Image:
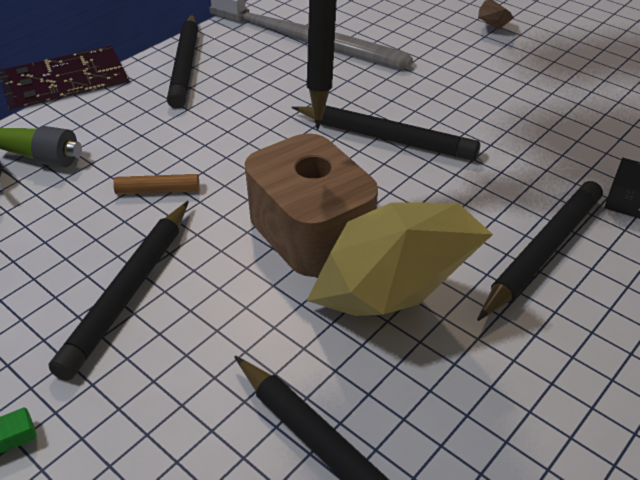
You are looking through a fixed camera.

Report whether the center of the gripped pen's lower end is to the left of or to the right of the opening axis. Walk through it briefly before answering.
Bottom at [317, 128], opening at [313, 166]
Gap along the axis ≈ 18.0 mm
Pushed straight in, it lands at [318, 163]
Its miss has a component of 5.0 px to the right
Scale that way ≈ 2.31 px/mm
Offset = 5.0 / 2.31 = 2.2 mm
Answer: Right
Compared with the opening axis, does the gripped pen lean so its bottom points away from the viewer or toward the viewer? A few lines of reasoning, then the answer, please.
Bottom at [317, 128]
50 mm back along its center line: [322, 7]
If it were straight, that would be at [315, 16]
The difference has a component of 10.6 px away from the viewer
At about 1.24 px/mm, that's 10.6 / 1.24 = 8.5 mm
Its back end leans asin(8.5 / 50) = 10° that way, so its bottom points toward the viewer
Answer: Toward
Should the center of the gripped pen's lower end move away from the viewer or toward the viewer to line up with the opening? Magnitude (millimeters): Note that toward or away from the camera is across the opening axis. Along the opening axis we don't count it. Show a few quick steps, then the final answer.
Bottom at [317, 128], opening at [313, 166]
Gap along the axis ≈ 18.0 mm
Pushed straight in, it lands at [318, 163]
Its miss has a component of 3.1 px away from the viewer
Scale that way ≈ 1.42 px/mm
Offset = 3.1 / 1.42 = 2.2 mm
Answer: Toward, 2.2 mm
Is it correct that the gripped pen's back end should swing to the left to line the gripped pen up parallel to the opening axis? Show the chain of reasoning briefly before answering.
Bottom at [317, 128]
50 mm back along its center line: [322, 7]
If it were straight, that would be at [315, 16]
The difference has a component of 7.3 px to the right
At about 2.68 px/mm, that's 7.3 / 2.68 = 2.7 mm
Its back end leans asin(2.7 / 50) = 3° that way, so its bottom points to the left
Answer: Yes
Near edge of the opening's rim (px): [313, 177]
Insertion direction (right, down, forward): [0.01, 0.72, 0.69]
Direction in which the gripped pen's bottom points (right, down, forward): [-0.04, 0.83, 0.55]
